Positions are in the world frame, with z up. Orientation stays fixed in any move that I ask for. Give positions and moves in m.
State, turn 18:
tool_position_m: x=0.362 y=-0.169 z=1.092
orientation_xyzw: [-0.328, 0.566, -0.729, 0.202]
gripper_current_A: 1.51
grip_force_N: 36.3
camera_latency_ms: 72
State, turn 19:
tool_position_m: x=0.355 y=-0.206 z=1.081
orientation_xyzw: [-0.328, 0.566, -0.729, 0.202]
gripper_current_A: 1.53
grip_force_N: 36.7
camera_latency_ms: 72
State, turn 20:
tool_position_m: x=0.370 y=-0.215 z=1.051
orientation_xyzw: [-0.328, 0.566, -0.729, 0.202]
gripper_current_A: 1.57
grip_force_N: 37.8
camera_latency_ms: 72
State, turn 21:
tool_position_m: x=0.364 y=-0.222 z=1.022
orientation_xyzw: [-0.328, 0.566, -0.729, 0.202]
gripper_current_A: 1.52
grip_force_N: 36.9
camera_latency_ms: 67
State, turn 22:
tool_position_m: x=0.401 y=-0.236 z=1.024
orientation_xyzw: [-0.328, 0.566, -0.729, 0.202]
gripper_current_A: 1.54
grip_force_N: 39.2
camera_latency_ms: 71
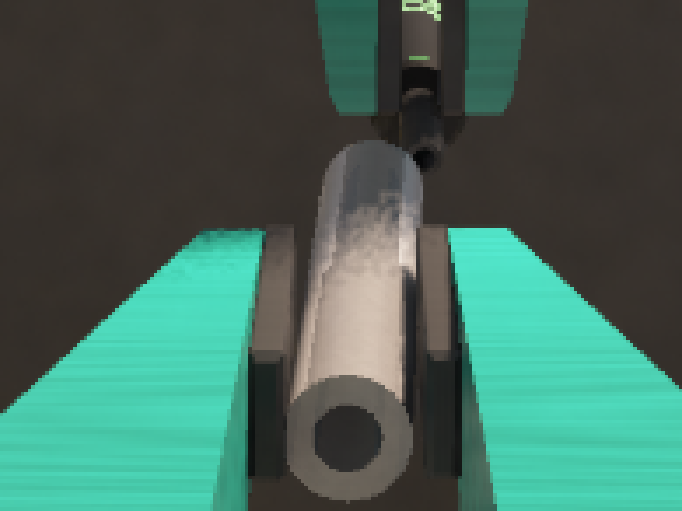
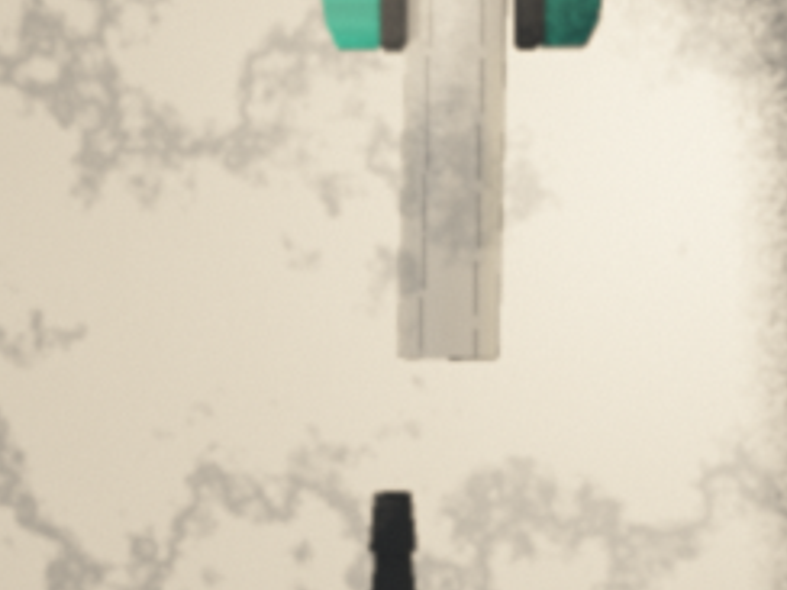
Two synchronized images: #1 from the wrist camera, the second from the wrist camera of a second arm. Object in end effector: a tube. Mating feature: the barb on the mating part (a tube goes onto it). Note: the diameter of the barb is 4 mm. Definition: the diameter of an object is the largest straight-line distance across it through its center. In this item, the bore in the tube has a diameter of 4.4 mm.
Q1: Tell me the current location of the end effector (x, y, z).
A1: x=0.401 y=-0.236 z=1.024
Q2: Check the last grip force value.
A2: 39.2 N
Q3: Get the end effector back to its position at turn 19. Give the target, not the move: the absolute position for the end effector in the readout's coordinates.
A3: x=0.355 y=-0.206 z=1.081
